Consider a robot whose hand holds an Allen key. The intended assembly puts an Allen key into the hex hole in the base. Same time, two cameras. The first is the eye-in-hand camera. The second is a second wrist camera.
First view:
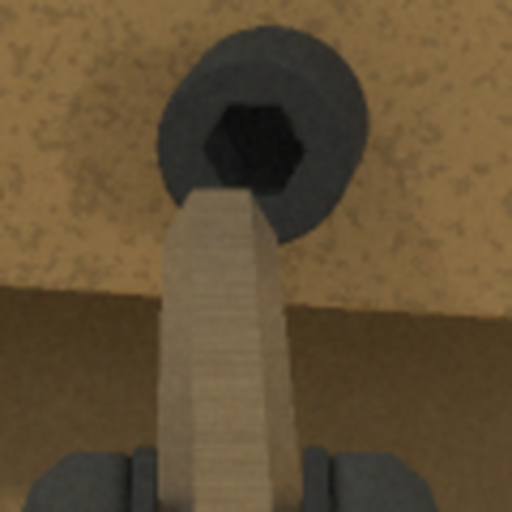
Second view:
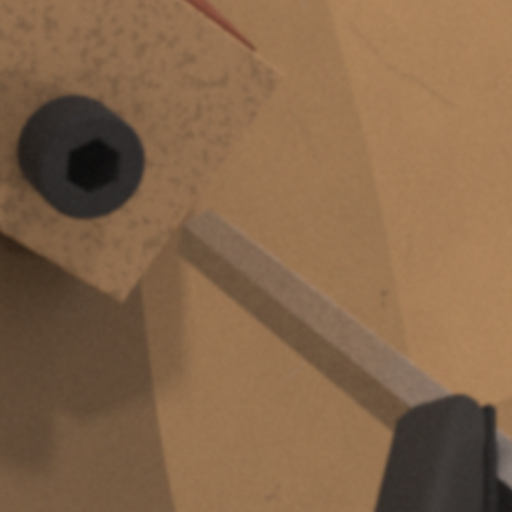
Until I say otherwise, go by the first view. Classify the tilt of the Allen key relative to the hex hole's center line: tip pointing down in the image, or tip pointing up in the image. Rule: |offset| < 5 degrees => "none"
none
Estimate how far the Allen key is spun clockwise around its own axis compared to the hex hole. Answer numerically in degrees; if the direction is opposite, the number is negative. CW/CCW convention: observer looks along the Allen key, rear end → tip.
0.0
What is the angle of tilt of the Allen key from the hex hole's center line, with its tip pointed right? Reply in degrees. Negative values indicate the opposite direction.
-9.9
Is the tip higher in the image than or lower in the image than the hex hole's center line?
Higher
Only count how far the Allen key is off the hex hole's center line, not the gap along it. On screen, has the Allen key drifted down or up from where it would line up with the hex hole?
Up
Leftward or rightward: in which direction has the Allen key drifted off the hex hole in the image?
Rightward
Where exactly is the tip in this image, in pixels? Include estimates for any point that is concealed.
[220, 236]
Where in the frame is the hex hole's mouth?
[253, 151]
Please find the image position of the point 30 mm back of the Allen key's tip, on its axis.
[227, 445]
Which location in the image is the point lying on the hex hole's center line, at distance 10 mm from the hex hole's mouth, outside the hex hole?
[223, 199]
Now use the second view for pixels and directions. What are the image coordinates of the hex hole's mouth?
[93, 167]
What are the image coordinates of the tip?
[201, 236]
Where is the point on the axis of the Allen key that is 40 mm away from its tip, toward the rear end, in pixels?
[481, 459]
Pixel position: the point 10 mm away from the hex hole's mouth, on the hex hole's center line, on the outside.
[126, 197]
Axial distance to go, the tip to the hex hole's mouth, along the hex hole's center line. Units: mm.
23 mm
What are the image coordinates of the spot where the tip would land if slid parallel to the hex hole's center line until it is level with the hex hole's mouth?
[118, 164]
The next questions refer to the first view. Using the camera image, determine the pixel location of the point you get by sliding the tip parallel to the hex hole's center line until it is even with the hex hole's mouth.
[288, 125]
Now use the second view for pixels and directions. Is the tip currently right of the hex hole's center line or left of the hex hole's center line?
Right
